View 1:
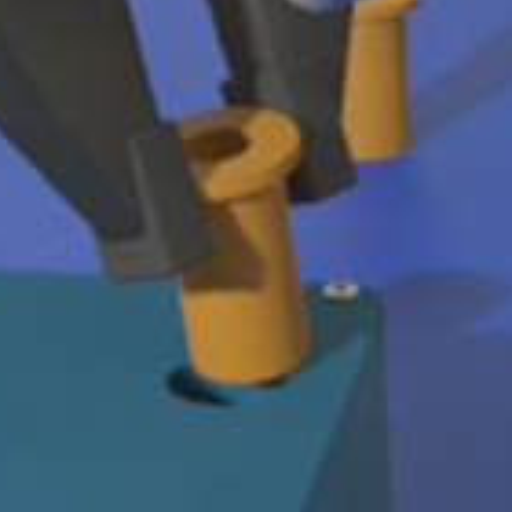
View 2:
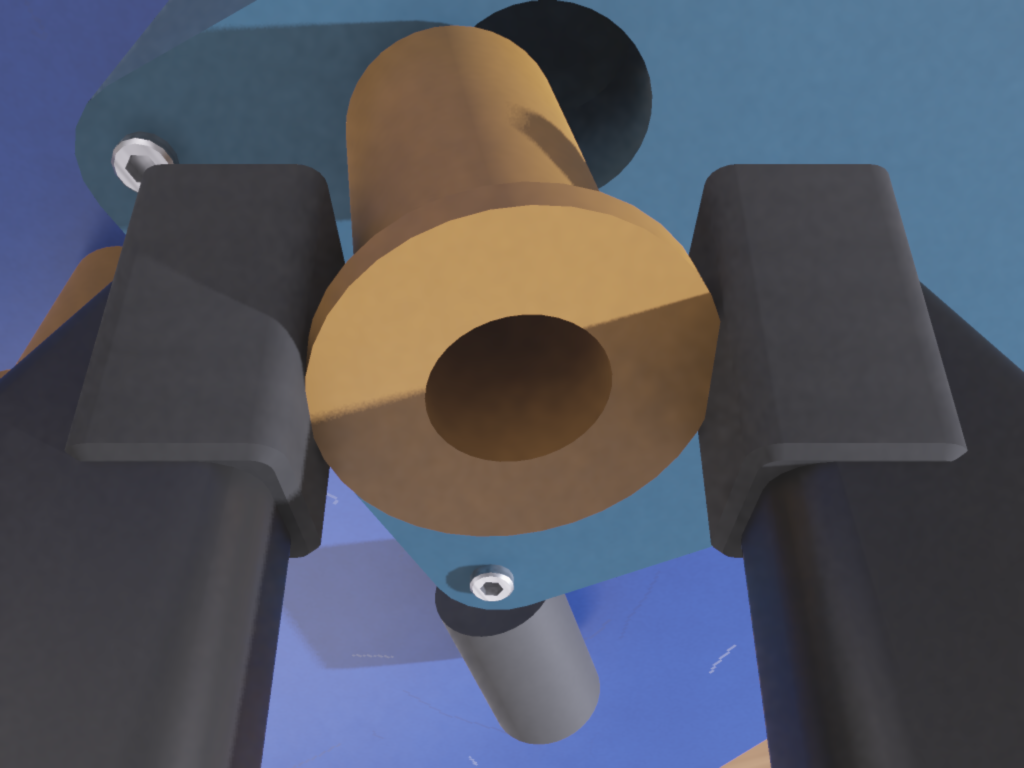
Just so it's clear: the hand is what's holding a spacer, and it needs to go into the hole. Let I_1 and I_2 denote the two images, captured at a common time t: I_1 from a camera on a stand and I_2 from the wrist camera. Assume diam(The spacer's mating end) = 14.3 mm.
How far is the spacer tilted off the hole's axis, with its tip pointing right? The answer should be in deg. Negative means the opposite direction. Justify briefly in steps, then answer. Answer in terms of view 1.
Tip at [250, 350]
20 mm back along its center line: [226, 204]
If it were straight, that would be at [241, 194]
The difference has a component of 16.1 px left
At about 8.52 px/mm, that's 16.1 / 8.52 = 1.9 mm
Its tail end leans asin(1.9 / 20) = 5° that way, so its tip points right
Answer: 5
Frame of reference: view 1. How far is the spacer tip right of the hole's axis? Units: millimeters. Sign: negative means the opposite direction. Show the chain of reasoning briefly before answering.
Tip at [250, 350], hole at [225, 380]
Gap along the axis ≈ 1.3 mm
Pushed straight in, it lands at [251, 360]
Its miss has a component of 26.2 px right
Scale that way ≈ 8.43 px/mm
Offset = 26.2 / 8.43 = 3.1 mm
Answer: 3.1
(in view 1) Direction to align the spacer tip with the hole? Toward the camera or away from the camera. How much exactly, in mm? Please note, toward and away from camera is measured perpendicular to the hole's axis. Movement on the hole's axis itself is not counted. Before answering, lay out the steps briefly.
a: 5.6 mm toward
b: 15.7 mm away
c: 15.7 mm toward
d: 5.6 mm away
View 1: tip at [250, 350], hole at [225, 380]
View 2: tip at [453, 131], hole at [544, 108]
Let g be the gap along the axis, d the offset away from view 1's camera, and s the offset to the right in view 1
s ≈ 3.1 mm
In view 1 it looks 3.4 mm out along the axis: 0.92 g + 0.4 d = 3.4
In view 2 it looks -6.3 mm across the axis (right is positive): -0.81 d - 0.58 s = -6.3
Solving: g = 1.3 mm, d = 5.6 mm
Answer: a
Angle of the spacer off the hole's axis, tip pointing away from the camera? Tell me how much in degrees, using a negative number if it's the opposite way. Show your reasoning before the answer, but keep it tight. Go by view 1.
If it were straight, the spacer would be seen about 67° from end-on
It's seen about 60° from end-on
Its tail end leans 67 - 60 = 7° toward the camera, so its tip points away from the camera
Answer: 7
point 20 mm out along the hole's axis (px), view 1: [216, 221]
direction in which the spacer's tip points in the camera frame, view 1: [0.18, 0.91, 0.36]
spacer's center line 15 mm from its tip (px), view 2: [482, 247]
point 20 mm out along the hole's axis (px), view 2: [553, 271]
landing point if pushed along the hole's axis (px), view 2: [454, 123]
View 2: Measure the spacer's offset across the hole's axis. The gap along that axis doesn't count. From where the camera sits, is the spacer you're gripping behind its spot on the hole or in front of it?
Behind
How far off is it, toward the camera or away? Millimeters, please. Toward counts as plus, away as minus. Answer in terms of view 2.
-1.3 mm
